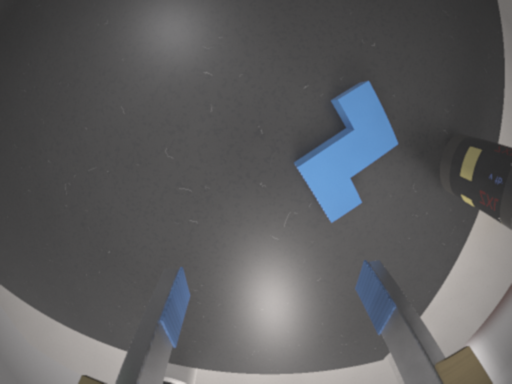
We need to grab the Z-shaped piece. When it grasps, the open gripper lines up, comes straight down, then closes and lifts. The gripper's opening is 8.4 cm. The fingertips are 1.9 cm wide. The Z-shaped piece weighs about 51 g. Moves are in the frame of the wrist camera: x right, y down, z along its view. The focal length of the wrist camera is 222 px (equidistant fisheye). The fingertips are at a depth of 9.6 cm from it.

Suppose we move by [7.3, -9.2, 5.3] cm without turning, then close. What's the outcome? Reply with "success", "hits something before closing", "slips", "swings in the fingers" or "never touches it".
success

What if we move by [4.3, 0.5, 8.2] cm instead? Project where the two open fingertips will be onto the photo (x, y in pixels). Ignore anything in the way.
[268, 249] and [361, 243]

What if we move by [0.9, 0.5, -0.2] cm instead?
[204, 294] and [374, 282]

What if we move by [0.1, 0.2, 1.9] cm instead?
[198, 272] and [346, 266]

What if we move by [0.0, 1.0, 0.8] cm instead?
[192, 293] and [351, 286]
